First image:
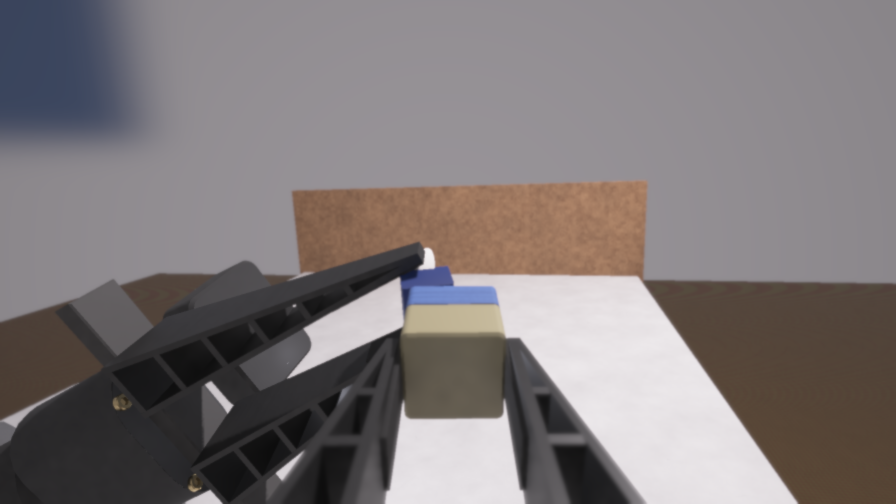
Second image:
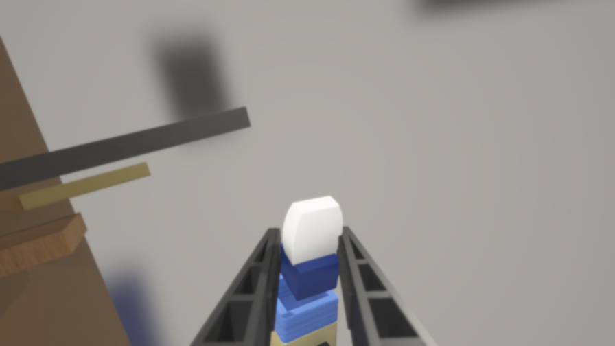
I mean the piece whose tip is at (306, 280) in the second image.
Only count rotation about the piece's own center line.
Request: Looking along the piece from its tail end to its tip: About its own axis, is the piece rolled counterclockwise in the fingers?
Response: yes
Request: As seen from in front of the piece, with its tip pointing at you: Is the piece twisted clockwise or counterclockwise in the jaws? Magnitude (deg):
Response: 26° clockwise
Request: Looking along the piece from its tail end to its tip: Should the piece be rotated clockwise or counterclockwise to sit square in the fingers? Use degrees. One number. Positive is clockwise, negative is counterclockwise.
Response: 26
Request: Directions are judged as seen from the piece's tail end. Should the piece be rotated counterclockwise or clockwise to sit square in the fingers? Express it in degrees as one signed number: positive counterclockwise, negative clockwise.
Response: -26
